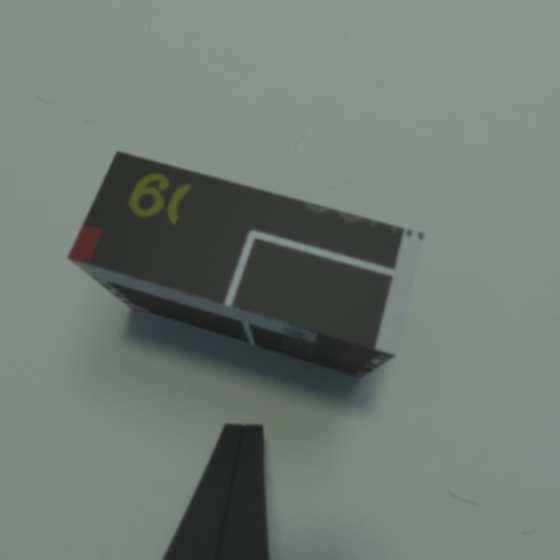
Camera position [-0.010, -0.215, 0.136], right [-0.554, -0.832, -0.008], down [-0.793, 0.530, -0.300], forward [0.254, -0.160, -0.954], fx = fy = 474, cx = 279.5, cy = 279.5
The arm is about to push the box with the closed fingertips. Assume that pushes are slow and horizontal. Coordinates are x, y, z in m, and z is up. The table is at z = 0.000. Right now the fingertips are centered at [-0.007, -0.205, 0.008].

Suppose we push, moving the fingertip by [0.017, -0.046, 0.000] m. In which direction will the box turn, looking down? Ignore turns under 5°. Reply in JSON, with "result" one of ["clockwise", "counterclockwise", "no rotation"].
{"result": "counterclockwise"}
